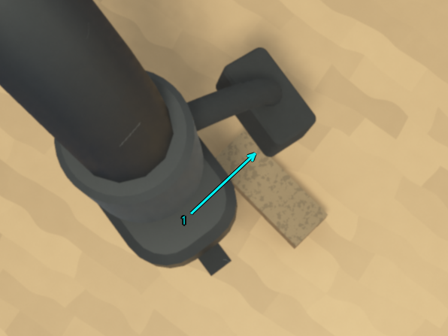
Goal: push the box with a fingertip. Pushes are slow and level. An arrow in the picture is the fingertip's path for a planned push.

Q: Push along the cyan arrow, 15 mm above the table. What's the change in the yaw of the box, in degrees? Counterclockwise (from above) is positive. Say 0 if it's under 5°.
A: -31
